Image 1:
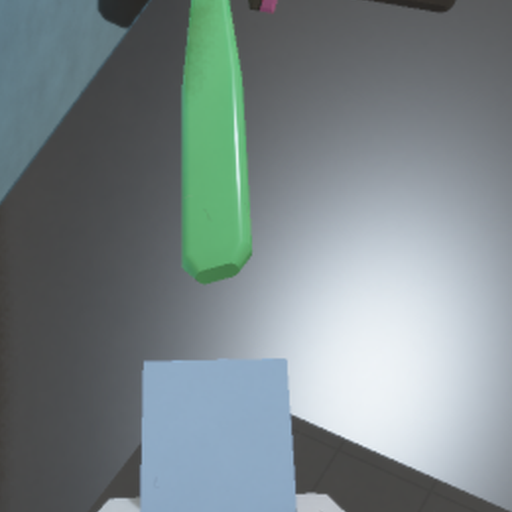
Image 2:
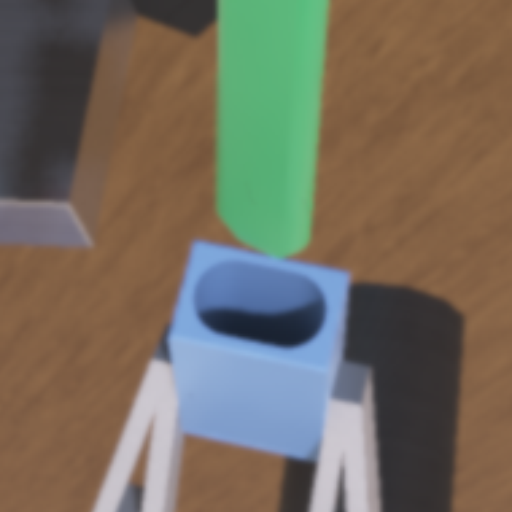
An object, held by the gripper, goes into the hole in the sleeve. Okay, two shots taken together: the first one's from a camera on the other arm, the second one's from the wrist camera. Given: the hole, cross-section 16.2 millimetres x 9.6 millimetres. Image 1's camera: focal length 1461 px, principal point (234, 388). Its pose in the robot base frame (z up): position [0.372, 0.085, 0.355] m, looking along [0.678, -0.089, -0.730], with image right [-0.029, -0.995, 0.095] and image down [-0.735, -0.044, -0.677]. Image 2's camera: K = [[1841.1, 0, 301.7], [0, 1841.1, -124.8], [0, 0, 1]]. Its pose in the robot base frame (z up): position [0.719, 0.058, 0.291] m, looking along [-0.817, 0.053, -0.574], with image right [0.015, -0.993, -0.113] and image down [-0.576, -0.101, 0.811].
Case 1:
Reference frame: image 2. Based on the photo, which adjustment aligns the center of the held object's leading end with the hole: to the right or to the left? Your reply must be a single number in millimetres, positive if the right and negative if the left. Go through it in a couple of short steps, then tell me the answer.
Leading end at (262, 239), hole at (259, 303)
Gap along the axis ≈ 21.8 mm
Pushed straight in, it lands at (263, 309)
Its miss has a component of 3.7 px to the right
Scale that way ≈ 8.37 px/mm
Offset = 3.7 / 8.37 = 0.4 mm
Answer: -0.4
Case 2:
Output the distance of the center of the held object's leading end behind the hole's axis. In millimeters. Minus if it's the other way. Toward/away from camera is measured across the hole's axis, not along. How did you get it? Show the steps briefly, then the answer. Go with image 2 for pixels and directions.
Image 2: leading end at (262, 239), hole at (259, 303)
Image 1: leading end at (217, 273), hole at (215, 388)
Let g be the gap along the axis, d the offset away from image 2's camera, and s the offset to the right in image 2
s ≈ 0.4 mm
In image 2 it looks 6.8 mm out along the axis: 0.35 g + 0.94 d = 6.8
In image 1 it looks 16.9 mm out along the axis: 0.76 g - 0.63 d - 0.16 s = 16.9
Solving: g = 21.6 mm, d = -0.8 mm
Answer: -0.8
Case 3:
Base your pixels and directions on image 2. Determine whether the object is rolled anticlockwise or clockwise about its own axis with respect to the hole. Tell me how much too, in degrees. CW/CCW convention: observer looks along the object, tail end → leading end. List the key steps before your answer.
Across its leading end, its midline runs from (237, 226) to (287, 253)
Matched to the hole, that would run from (233, 233) to (291, 245)
So it's rolled about 18° clockwise
Answer: 18° clockwise
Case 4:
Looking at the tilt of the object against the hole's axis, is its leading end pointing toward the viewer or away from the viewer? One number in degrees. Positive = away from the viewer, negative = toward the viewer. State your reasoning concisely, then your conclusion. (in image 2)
Leading end at (262, 239)
30 mm back along its center line: (268, 84)
If it were straight, that would be at (260, 119)
The difference has a component of 36.8 px away from the viewer
At about 9.36 px/mm, that's 36.8 / 9.36 = 3.9 mm
Its tail end leans asin(3.9 / 30) = 7° that way, so its leading end points toward the viewer
Answer: -7
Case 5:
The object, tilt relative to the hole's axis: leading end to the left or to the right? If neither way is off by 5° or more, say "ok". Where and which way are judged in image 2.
ok
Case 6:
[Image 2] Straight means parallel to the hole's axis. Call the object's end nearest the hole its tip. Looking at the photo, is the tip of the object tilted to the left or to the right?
To the left.
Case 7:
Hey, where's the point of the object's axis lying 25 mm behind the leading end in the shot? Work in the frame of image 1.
(214, 179)
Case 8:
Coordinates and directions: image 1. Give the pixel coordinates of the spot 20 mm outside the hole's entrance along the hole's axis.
(213, 285)
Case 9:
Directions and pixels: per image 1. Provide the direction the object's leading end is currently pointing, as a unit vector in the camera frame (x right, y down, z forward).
[0.03, 0.66, -0.75]
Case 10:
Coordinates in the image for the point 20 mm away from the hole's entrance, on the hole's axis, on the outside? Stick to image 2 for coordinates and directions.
(258, 239)
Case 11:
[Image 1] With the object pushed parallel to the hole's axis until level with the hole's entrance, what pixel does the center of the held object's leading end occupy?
(220, 385)
